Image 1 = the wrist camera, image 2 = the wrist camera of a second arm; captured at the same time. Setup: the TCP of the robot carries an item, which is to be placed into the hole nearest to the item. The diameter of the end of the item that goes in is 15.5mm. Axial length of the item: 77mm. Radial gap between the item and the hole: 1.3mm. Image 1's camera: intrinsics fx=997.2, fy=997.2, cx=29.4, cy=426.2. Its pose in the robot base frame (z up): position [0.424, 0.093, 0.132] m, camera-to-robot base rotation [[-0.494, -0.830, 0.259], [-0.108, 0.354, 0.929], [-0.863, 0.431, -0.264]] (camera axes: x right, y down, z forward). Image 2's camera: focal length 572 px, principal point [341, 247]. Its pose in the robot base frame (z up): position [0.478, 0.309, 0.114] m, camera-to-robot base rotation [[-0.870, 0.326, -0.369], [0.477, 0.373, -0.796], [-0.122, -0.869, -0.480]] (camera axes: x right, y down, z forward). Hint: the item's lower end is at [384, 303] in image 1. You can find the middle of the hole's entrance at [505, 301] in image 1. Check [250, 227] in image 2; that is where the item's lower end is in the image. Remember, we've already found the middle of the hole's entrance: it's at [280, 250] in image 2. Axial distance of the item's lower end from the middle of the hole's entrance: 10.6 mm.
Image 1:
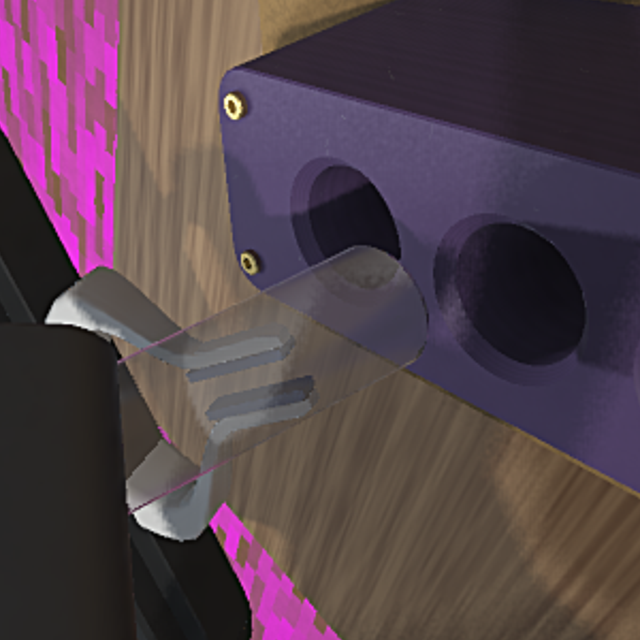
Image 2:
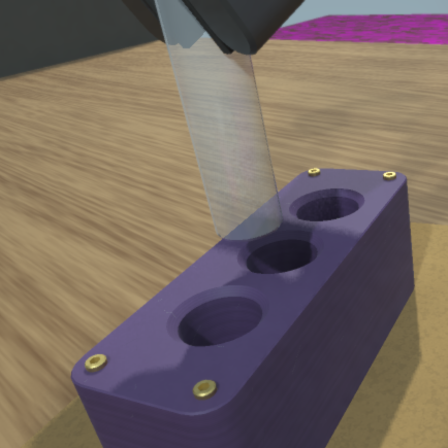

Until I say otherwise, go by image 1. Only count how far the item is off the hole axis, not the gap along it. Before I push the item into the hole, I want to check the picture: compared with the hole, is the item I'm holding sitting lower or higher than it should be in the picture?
higher
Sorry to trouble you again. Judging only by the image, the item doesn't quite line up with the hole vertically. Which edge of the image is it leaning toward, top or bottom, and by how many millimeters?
Top, 6.5 mm
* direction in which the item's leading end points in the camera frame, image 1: [0.87, -0.43, 0.26]
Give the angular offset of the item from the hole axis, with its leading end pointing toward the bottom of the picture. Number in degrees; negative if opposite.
0
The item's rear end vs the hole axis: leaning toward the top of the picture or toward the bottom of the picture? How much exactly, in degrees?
0°
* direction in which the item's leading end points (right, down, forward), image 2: [0.13, 0.87, 0.48]
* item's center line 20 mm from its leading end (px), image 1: [248, 372]
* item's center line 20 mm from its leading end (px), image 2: [231, 144]
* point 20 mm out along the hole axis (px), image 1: [372, 373]
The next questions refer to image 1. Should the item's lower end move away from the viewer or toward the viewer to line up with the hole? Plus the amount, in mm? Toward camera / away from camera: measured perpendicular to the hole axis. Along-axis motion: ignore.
5.1 mm toward
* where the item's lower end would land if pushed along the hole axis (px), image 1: [451, 269]
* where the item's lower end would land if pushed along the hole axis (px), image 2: [259, 266]
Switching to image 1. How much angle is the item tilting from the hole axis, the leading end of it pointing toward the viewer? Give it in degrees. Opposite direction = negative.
0
